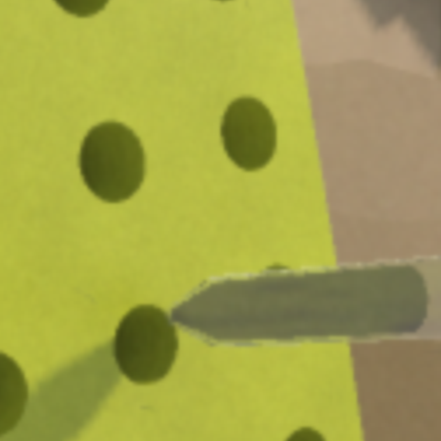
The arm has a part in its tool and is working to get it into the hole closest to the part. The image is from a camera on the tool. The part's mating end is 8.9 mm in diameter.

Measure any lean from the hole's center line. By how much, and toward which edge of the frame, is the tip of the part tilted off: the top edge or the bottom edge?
4° toward the bottom edge
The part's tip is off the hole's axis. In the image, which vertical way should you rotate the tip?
Up
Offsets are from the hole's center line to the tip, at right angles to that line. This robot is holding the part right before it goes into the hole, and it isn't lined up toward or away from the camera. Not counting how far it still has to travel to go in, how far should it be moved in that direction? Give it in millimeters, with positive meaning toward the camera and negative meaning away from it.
+2.6 mm
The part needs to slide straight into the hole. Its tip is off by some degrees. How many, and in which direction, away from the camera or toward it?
7 degrees, toward the camera.
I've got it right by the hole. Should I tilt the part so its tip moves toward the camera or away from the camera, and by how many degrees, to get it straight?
Tip away from the camera, 7°
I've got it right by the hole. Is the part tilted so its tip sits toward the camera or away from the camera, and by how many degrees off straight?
Tip toward the camera, 7°
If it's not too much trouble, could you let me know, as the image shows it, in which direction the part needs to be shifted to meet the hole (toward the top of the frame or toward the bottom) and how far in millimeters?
Toward the bottom of the frame, 4.0 mm
